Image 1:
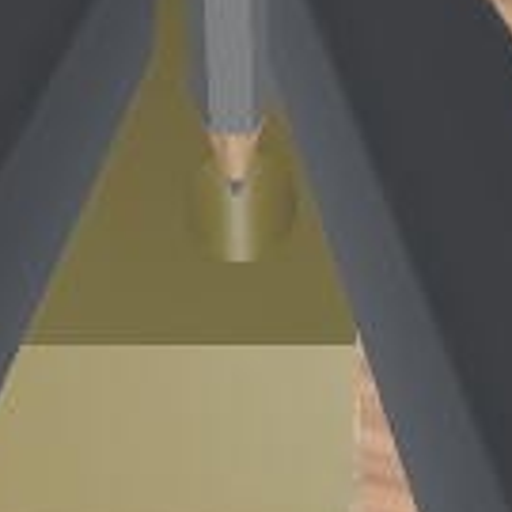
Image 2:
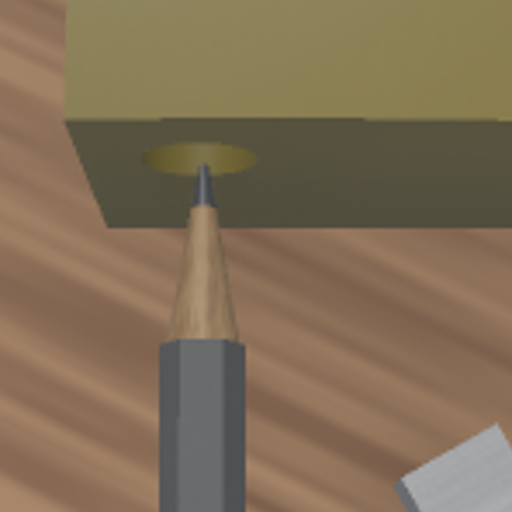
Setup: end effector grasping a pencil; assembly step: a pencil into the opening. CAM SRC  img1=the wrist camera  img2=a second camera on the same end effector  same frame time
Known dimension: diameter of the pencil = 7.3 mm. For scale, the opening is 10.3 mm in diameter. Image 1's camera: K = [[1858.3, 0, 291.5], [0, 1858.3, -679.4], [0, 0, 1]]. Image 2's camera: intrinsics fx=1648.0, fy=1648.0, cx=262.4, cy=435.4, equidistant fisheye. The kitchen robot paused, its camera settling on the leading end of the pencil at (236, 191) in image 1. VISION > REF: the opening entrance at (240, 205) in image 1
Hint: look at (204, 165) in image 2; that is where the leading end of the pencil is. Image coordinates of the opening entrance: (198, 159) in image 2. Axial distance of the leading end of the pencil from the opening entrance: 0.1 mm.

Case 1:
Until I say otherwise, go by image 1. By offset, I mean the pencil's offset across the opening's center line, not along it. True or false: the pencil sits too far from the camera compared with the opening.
True
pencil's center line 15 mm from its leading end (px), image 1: (233, 103)
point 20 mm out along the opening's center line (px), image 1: (236, 86)
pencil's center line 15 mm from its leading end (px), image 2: (202, 335)
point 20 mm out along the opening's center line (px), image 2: (197, 390)
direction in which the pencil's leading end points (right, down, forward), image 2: [0.00, -0.99, 0.10]
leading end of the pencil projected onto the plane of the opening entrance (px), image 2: (204, 163)
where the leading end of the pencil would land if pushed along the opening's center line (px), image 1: (236, 192)
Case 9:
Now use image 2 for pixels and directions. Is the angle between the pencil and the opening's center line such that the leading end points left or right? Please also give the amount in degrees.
0°
